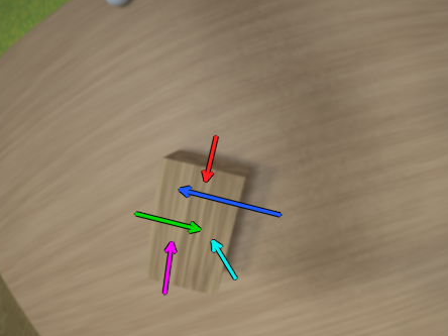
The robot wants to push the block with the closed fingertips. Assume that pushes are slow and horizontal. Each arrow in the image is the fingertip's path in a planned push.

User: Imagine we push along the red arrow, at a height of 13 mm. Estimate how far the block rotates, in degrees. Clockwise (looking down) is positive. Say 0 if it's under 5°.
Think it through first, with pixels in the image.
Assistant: The push goes from (216, 137) to (205, 180).
In the image, it goes mostly down.
The center of mass is at (196, 221). Projected to the push's height, it's at (198, 217).
The push's line passes through the center of mass.
Pushing down, through the center of mass, slides it with almost no turn.
Answer: 0
